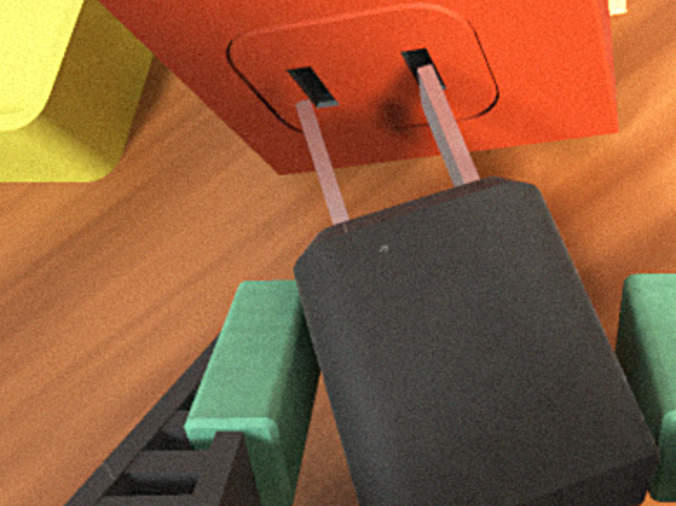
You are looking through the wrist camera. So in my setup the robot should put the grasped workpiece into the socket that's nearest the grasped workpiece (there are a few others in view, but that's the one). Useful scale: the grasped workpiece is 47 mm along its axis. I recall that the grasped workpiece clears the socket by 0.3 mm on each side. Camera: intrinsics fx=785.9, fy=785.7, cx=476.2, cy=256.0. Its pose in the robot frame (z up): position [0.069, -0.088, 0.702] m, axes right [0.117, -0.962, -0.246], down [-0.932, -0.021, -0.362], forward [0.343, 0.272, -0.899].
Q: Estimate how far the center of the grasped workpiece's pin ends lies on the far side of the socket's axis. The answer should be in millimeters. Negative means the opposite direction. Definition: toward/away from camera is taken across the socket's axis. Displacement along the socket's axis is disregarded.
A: -1.8

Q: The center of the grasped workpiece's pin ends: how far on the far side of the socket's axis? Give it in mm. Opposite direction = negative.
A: -1.8

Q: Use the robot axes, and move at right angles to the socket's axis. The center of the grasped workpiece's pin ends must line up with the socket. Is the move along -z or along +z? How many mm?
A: 1.7 mm -z

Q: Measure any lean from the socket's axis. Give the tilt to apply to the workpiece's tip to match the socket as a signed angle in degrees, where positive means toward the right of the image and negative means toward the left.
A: +19°

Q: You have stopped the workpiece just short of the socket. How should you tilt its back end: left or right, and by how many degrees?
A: Left, 19°

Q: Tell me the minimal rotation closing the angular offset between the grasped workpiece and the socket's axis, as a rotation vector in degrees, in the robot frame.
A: [0, 1, -20]

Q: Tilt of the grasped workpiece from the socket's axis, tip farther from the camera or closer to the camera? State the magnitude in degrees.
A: 7° farther

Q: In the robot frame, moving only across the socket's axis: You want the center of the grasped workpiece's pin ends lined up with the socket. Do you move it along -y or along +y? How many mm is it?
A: 0.8 mm +y

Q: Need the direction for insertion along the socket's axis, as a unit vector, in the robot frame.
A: [0.99, 0.12, 0.00]

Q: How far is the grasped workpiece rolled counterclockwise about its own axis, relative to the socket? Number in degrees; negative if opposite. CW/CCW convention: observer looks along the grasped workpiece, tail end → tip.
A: -15

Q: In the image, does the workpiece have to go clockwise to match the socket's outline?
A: No.
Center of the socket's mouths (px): [368, 79]
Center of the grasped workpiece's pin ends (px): [367, 100]
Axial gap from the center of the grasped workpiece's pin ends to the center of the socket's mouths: 3.8 mm
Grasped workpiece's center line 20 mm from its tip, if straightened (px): [356, 281]
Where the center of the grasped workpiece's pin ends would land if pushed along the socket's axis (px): [369, 69]
